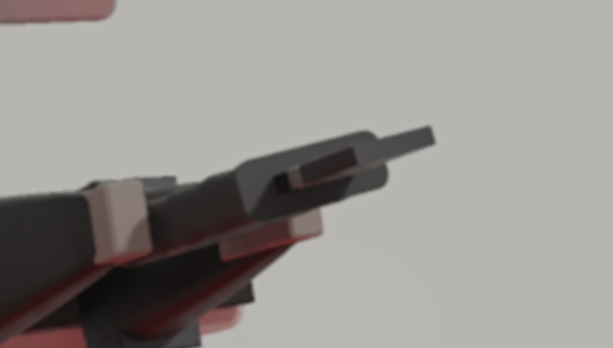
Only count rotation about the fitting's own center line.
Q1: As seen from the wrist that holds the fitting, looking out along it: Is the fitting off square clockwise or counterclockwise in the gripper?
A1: Clockwise

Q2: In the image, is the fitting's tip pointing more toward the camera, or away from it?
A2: Toward

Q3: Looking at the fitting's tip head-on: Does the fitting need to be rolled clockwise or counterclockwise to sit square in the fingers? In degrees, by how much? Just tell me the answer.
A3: Clockwise, 9°

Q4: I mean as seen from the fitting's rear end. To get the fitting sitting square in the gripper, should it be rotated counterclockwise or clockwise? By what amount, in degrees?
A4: Counterclockwise, 9°
